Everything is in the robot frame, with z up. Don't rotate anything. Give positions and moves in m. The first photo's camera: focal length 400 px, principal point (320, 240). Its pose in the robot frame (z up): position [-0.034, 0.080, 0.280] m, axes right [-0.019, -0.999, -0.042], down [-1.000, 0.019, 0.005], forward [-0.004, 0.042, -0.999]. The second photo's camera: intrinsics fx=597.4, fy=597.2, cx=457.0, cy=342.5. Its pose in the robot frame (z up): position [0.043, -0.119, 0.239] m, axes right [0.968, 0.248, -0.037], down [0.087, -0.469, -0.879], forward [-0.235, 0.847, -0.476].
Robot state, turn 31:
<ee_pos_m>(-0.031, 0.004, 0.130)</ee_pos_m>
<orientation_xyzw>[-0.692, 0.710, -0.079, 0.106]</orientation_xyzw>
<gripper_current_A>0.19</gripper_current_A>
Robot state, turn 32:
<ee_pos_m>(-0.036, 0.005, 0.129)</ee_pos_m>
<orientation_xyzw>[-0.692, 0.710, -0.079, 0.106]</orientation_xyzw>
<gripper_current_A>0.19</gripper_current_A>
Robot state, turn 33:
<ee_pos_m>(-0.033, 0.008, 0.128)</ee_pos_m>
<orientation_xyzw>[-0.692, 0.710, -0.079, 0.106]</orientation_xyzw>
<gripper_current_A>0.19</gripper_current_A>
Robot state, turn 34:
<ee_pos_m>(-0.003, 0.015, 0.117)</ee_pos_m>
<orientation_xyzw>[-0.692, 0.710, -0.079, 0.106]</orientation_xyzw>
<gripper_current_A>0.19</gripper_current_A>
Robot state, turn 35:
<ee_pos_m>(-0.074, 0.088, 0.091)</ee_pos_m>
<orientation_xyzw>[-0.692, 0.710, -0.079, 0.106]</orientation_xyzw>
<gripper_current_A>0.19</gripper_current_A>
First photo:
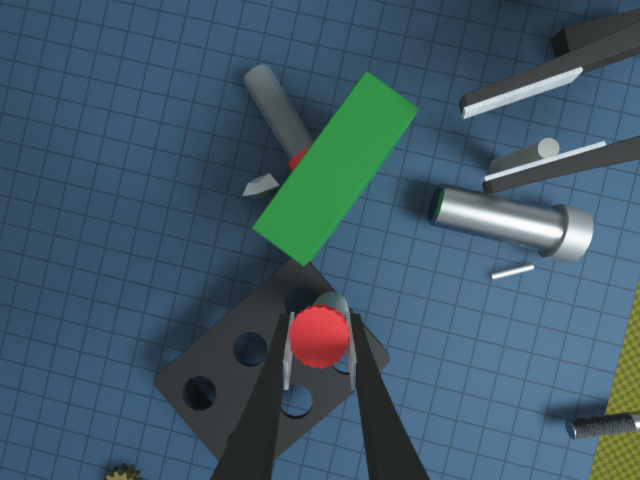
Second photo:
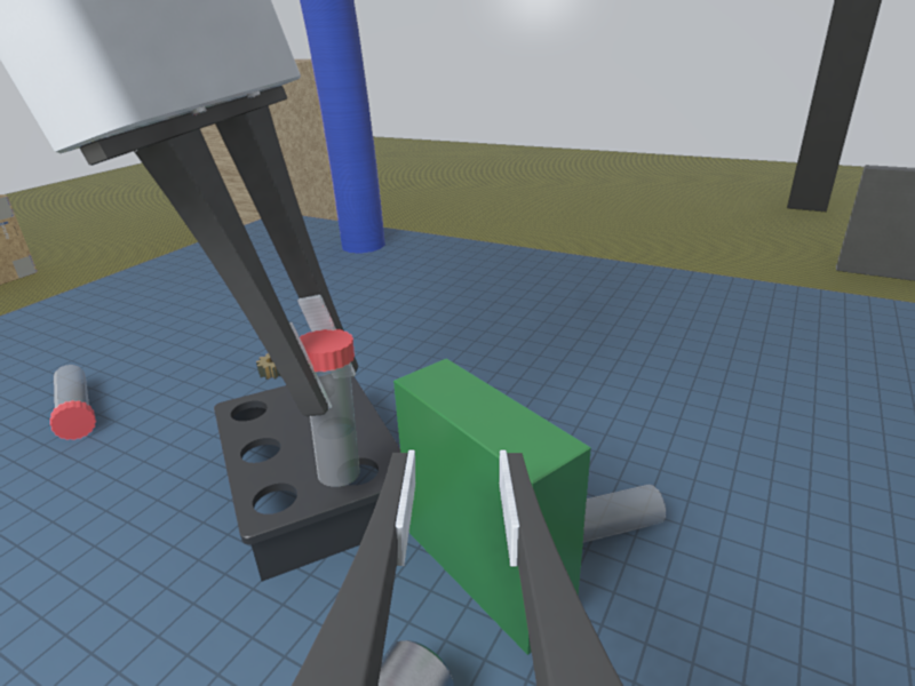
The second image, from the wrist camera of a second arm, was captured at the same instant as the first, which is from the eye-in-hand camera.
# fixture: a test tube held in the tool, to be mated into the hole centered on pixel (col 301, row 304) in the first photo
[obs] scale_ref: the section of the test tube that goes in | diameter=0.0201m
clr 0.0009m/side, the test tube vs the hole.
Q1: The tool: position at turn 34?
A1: (-0.003, 0.015, 0.117)

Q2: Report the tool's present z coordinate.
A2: 0.091

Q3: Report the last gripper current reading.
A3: 0.19 A

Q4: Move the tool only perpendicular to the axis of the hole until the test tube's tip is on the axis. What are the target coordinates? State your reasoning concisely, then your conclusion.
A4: Now at (-0.074, 0.088, 0.091)
Move by (0.000, 0.019, 0.000)
x: -0.074 + 0.000 = -0.074
y: 0.088 + 0.019 = 0.107
z: 0.091 + 0.000 = 0.091
Final answer: (-0.074, 0.107, 0.091)
